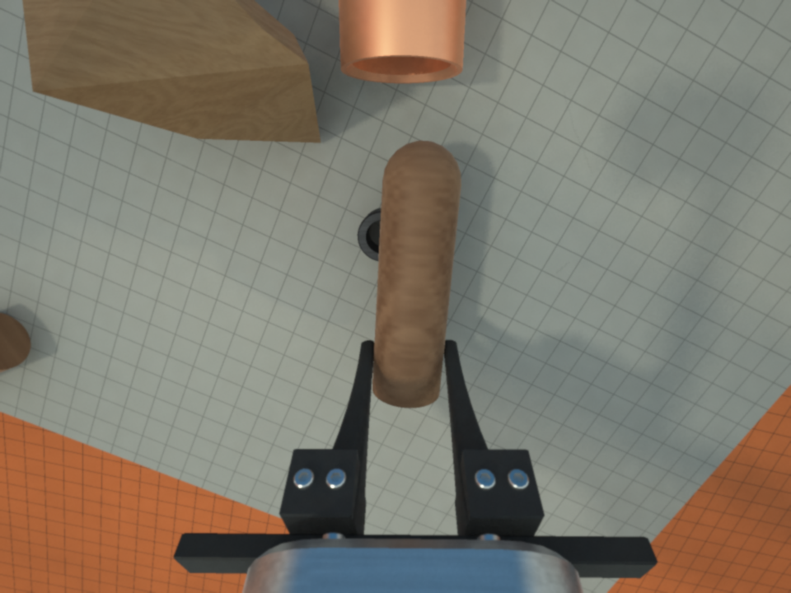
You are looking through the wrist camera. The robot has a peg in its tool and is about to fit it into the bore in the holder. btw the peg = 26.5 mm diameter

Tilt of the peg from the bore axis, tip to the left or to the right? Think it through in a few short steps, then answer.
Tip at (424, 141)
50 mm back along its center line: (413, 288)
If it were straight, that would be at (421, 288)
The difference has a component of 7.4 px to the left
At about 2.76 px/mm, that's 7.4 / 2.76 = 2.7 mm
Its rear end leans asin(2.7 / 50) = 3° that way, so its tip points to the right
Final answer: right
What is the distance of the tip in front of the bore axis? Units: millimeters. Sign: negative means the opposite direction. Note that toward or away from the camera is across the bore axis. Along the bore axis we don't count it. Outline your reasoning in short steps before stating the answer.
Tip at (424, 141), bore at (401, 71)
Gap along the axis ≈ 20.7 mm
Pushed straight in, it lands at (426, 70)
Its miss has a component of 0.8 px toward the viewer
Scale that way ≈ 0.74 px/mm
Offset = 0.8 / 0.74 = 1.1 mm
Final answer: +1.1
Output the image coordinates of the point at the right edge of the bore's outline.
(450, 71)
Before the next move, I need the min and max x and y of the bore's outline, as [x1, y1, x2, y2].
[352, 58, 451, 81]
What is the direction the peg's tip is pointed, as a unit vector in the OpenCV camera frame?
[0.06, -0.96, -0.29]
